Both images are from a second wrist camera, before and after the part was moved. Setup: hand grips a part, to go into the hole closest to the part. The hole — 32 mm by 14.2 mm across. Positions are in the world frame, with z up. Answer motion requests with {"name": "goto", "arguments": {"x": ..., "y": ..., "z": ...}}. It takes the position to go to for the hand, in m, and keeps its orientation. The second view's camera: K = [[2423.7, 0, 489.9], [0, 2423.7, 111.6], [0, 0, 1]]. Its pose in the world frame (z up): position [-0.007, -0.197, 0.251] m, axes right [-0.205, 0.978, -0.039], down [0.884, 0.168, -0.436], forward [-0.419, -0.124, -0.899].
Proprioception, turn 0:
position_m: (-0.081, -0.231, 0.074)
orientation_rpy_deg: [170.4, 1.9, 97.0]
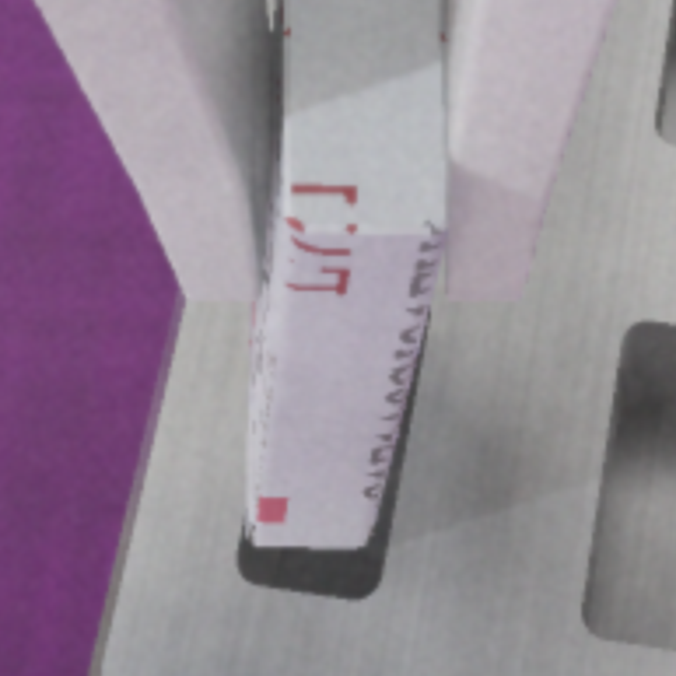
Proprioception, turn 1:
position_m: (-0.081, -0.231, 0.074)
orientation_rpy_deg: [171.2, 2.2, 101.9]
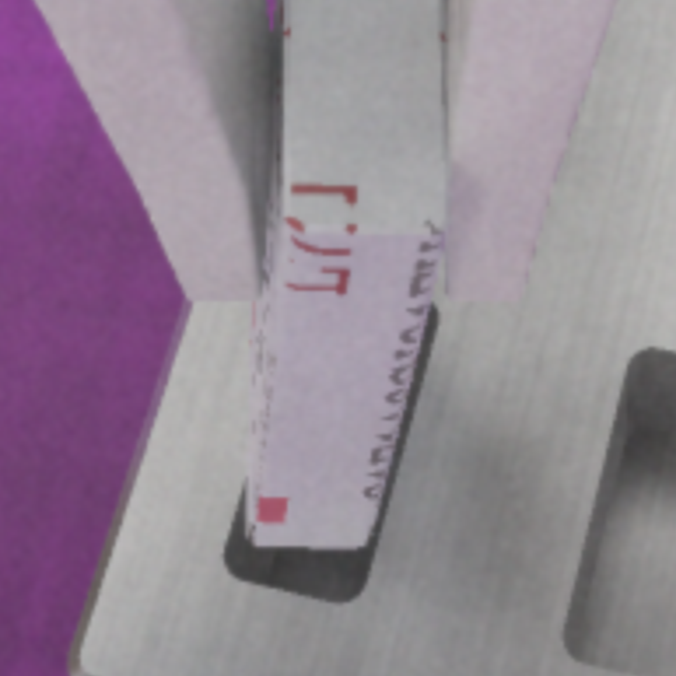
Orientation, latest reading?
[171.2, 2.2, 101.9]
